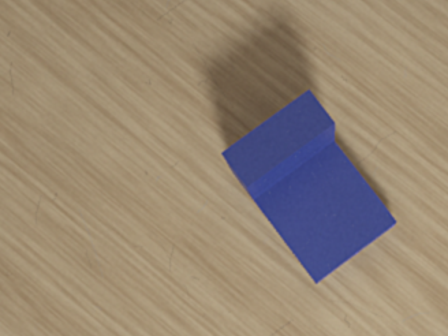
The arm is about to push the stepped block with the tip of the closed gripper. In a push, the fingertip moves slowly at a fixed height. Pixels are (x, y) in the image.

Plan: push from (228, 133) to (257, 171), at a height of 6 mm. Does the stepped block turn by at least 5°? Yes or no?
Yes
